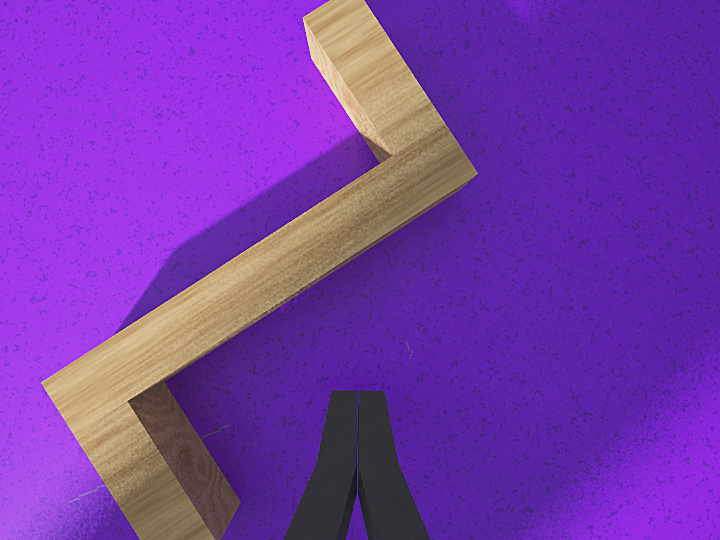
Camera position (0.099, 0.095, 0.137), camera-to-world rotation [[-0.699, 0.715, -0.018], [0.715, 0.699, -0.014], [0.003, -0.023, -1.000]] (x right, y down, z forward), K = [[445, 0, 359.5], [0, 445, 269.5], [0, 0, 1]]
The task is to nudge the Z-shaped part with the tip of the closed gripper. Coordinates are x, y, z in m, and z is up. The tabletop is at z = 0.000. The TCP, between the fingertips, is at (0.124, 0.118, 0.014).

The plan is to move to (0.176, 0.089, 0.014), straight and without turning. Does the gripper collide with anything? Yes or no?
Yes
